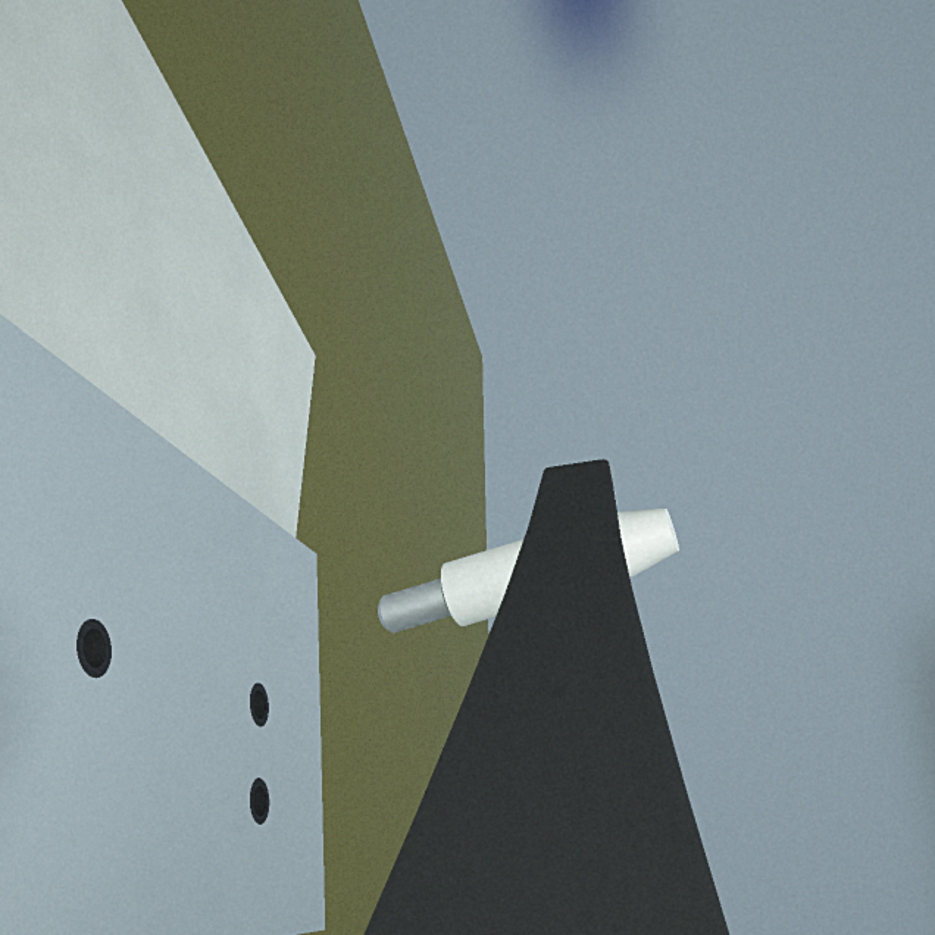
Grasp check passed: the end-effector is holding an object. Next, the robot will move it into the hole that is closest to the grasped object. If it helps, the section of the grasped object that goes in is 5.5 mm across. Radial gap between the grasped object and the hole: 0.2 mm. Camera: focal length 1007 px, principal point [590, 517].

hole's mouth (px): [94, 648]
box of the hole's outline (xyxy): [82, 628, 105, 668]
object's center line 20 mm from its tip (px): [513, 576]
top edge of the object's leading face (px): [380, 602]
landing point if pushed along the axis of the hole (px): [86, 658]
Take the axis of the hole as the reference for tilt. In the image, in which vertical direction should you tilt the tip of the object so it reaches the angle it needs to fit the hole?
Up
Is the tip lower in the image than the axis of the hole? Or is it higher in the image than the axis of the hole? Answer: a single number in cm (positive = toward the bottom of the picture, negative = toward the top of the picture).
0.14
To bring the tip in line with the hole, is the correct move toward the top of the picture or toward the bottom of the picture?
up
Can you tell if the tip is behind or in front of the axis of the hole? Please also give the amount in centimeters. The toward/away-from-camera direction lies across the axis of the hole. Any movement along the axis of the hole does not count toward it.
0.22 cm in front
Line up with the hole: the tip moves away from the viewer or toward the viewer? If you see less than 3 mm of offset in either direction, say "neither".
neither
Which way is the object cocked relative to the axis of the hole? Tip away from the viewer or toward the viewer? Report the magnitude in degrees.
5° away
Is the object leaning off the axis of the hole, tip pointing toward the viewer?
no
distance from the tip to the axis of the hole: 0.26 cm
